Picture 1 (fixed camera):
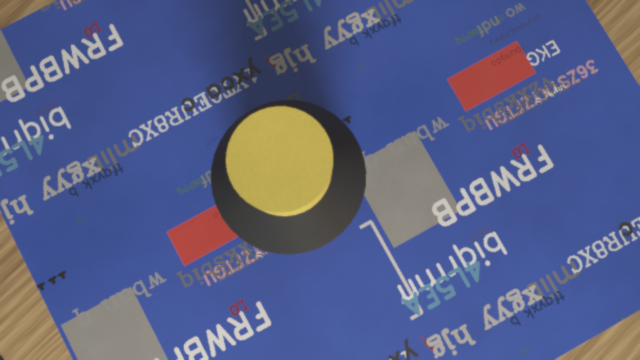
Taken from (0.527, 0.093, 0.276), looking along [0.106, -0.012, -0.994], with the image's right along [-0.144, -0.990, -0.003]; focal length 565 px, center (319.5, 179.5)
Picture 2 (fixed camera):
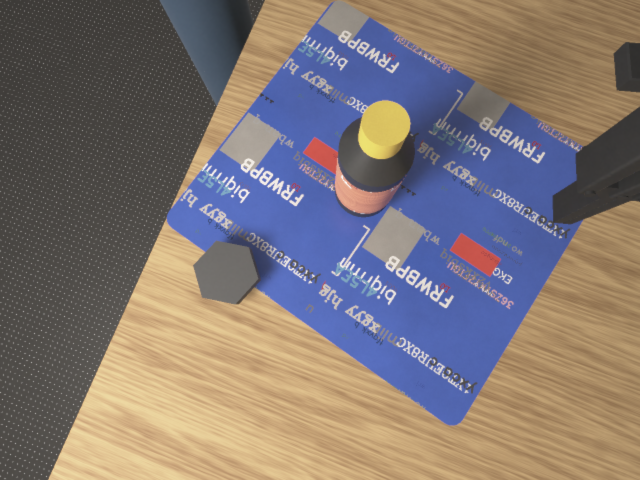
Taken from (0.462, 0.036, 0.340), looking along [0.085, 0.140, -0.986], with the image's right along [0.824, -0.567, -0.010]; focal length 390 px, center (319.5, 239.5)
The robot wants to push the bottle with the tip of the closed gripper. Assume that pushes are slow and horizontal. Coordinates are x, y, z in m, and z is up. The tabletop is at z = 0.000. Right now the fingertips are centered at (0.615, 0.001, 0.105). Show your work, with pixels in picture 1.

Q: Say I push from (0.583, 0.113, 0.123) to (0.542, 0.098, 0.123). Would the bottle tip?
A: Center of mass: (293, 186)
Path: (222, 52) to (295, 189)
The push is 0.123 m up, and the edge of the base is 0.026 m past the center of mass.
Tipping takes table friction over about 0.2, and most tables have more.
Answer: Yes.
